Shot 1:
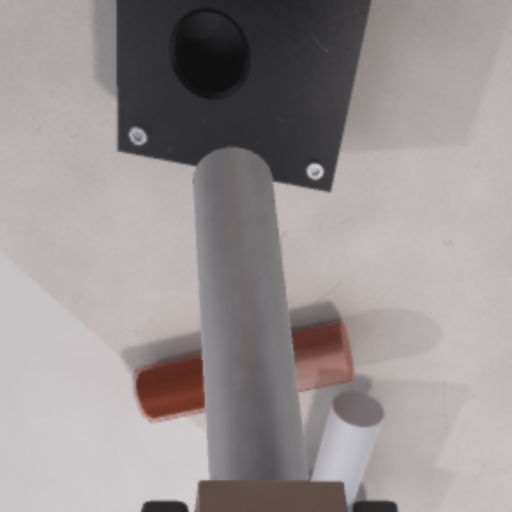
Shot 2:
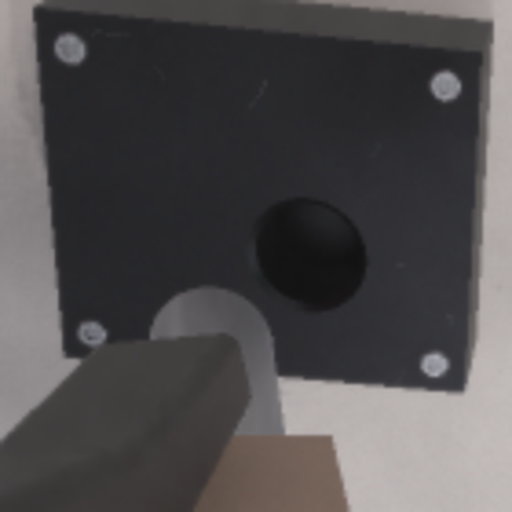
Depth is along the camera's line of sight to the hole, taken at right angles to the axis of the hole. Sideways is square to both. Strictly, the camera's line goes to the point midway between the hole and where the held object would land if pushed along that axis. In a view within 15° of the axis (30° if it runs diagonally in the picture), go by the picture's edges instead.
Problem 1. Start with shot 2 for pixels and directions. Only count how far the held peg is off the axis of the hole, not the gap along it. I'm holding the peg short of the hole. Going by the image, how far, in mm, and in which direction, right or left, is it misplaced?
5.6 mm, left
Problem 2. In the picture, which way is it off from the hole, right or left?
left
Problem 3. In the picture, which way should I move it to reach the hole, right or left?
right
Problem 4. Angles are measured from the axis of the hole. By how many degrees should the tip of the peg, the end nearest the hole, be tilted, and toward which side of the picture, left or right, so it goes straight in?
7° to the right
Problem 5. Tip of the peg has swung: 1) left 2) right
1
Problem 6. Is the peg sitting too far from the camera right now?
No
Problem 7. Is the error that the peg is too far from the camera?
No
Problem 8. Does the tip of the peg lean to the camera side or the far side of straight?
It leans to the far side, by 14°.
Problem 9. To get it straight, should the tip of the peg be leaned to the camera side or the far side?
Lean it 14° to the camera side.
